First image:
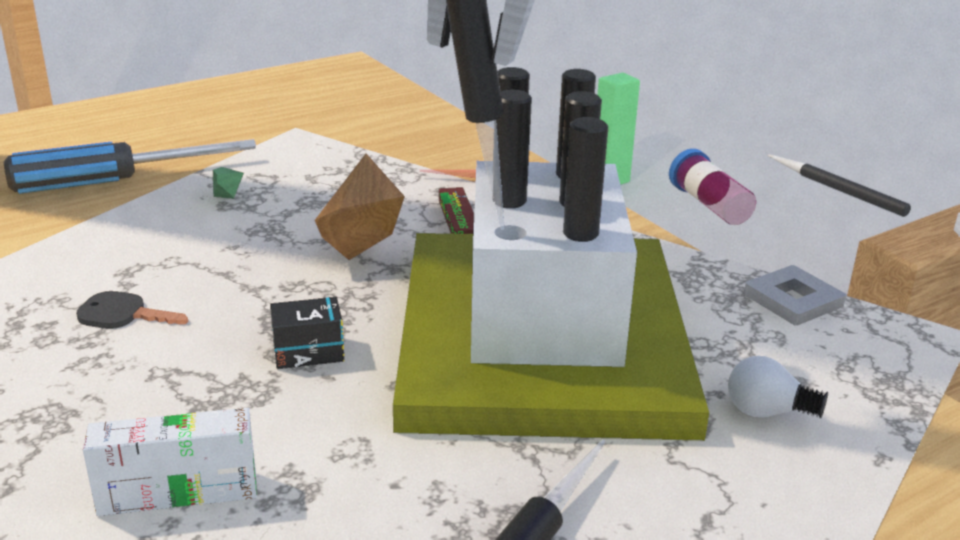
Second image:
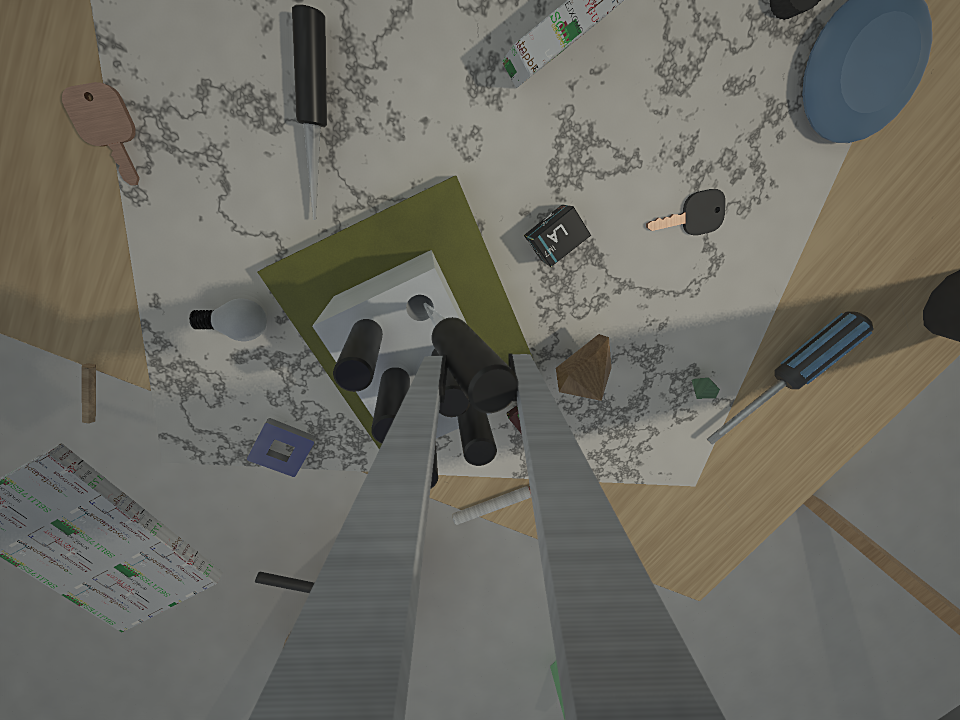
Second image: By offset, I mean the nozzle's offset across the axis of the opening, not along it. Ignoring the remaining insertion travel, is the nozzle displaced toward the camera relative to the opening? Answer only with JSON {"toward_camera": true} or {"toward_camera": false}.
{"toward_camera": true}
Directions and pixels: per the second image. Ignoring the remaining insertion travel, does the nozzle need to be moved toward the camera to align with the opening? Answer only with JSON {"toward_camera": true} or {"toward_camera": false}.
{"toward_camera": false}
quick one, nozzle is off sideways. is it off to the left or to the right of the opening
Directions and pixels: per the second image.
to the right
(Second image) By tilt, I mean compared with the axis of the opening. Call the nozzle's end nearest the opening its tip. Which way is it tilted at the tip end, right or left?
left
